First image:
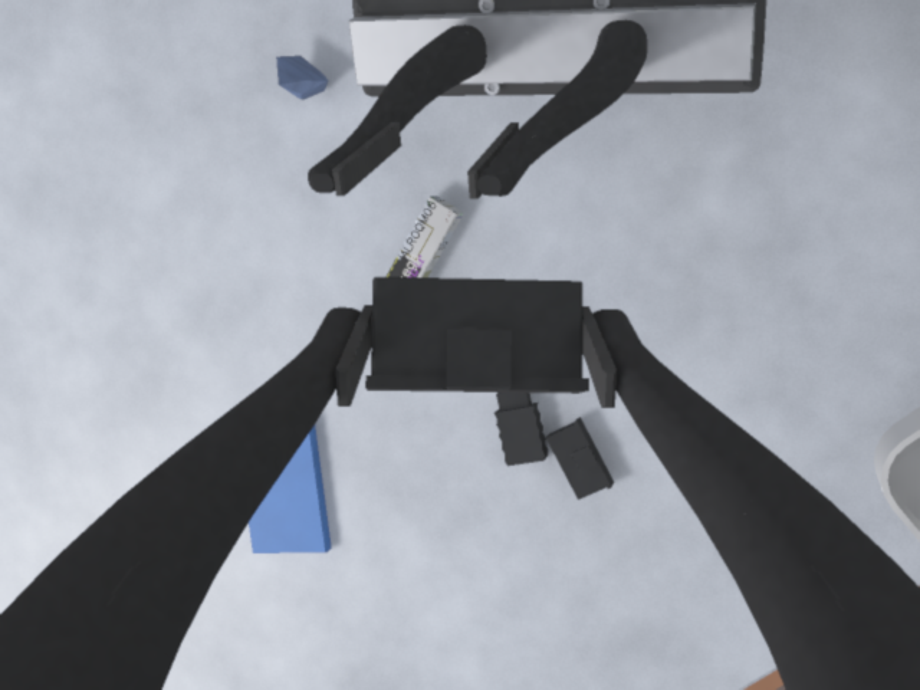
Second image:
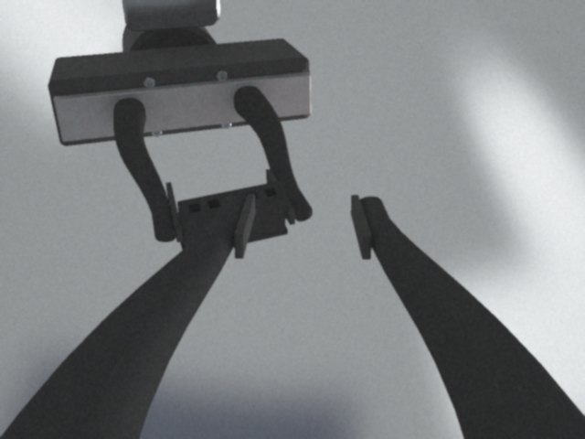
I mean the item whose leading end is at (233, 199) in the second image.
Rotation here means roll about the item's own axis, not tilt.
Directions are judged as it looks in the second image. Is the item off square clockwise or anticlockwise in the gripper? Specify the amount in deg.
anticlockwise, 4 degrees
